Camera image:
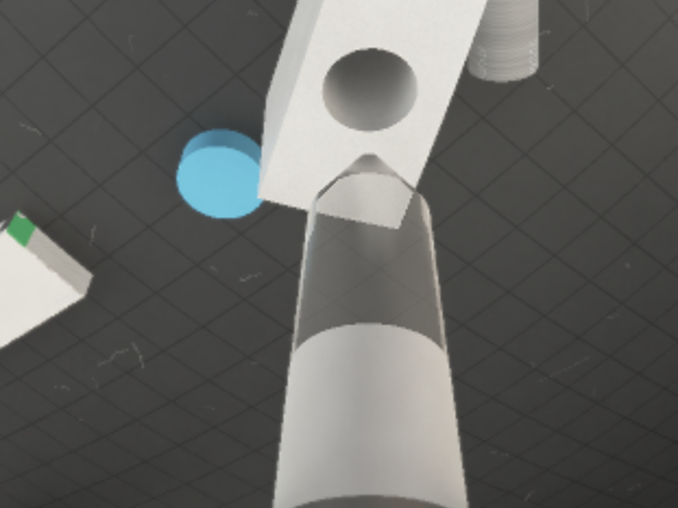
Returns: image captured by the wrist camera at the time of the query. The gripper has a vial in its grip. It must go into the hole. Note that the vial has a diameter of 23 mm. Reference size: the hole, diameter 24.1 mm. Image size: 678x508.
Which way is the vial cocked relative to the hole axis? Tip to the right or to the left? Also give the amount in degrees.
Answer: 5.2 degrees right
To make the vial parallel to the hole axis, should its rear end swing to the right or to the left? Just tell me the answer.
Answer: Right
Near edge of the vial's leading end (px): (366, 153)
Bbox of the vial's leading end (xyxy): [355, 153, 382, 174]
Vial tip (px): (369, 164)
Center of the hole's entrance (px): (370, 91)
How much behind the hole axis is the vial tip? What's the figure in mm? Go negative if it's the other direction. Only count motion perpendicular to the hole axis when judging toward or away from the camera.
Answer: 1.6
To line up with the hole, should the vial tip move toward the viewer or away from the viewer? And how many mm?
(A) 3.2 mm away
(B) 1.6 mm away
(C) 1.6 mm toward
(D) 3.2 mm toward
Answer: C
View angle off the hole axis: 25.9 degrees
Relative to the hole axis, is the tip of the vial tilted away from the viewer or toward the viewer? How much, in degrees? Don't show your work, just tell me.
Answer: 1.7 degrees toward
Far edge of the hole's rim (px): (377, 130)
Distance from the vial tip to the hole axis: 3.7 mm
